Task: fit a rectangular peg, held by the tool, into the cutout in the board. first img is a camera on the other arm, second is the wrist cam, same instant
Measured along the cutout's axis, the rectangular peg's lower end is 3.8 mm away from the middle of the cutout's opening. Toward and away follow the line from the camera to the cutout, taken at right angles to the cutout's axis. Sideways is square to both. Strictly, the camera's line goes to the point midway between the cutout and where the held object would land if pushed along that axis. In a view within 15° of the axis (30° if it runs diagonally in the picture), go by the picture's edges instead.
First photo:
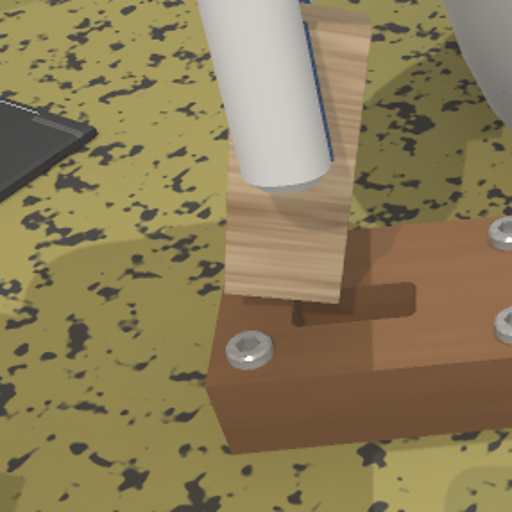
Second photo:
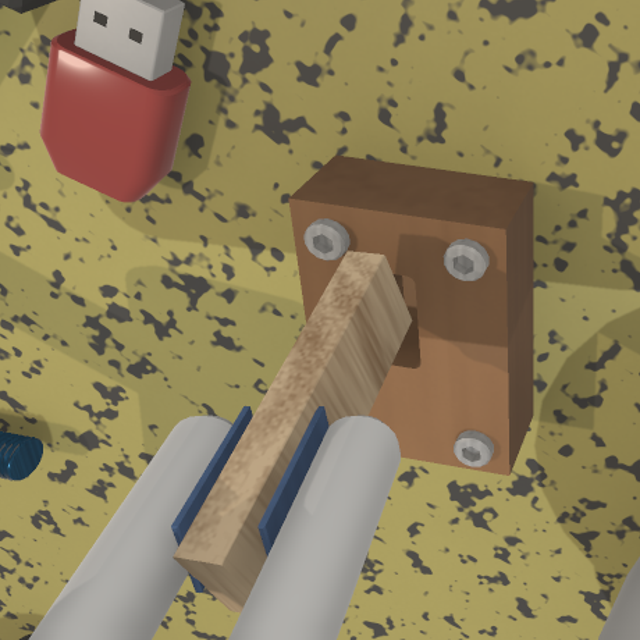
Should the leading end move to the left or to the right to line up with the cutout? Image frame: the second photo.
Right

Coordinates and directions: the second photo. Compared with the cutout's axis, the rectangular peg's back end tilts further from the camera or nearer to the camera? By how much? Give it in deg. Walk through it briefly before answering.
If it were straight, the rectangular peg would be seen about 45° from end-on
It's seen about 60° from end-on
Its back end leans 60 - 45 = 15° further from the camera, so its leading end points nearer to the camera
Answer: Further, 15 degrees

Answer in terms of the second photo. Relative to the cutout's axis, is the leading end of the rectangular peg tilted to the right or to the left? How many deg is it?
Left, 8 degrees

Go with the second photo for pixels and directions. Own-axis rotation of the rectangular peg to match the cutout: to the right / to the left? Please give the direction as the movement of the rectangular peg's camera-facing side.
Right

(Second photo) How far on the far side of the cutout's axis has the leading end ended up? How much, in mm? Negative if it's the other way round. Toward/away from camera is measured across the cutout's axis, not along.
-8.0

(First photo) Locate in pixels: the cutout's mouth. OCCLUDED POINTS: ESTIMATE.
(354, 303)

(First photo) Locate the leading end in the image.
(282, 285)

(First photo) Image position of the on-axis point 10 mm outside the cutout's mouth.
(339, 245)

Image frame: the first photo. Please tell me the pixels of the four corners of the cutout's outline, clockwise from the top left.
(294, 292), (416, 281), (415, 315), (290, 327)

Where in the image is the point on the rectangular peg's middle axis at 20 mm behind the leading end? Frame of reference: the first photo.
(292, 159)

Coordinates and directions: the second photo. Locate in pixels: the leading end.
(380, 287)

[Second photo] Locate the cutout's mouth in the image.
(393, 321)

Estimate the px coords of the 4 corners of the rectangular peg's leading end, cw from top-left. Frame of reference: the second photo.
(346, 250), (384, 254), (412, 321), (377, 317)

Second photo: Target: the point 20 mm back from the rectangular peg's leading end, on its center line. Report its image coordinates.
(312, 421)

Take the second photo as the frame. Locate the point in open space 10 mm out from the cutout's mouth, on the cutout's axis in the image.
(361, 368)

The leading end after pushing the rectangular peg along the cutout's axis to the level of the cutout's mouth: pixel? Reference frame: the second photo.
(392, 271)

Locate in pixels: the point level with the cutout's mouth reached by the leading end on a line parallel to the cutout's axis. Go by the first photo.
(289, 307)
